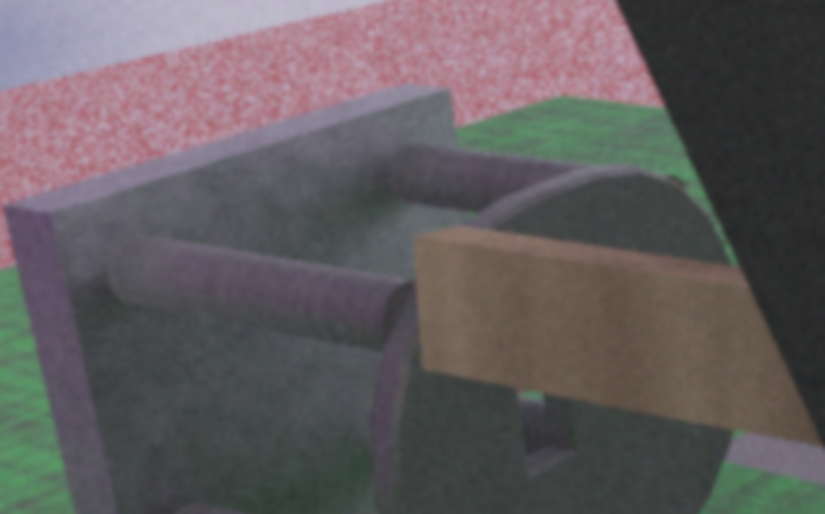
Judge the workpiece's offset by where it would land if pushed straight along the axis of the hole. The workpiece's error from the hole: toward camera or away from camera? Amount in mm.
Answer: Toward camera, 17.6 mm.
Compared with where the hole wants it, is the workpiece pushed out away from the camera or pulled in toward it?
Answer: Pulled in
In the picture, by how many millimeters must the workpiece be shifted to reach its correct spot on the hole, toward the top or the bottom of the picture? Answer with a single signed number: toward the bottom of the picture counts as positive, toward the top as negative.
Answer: +5.5 mm
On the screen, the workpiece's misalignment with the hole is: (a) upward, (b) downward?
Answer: (a) upward
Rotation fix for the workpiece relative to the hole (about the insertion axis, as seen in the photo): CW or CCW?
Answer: CCW
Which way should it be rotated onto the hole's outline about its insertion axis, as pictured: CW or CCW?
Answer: CCW
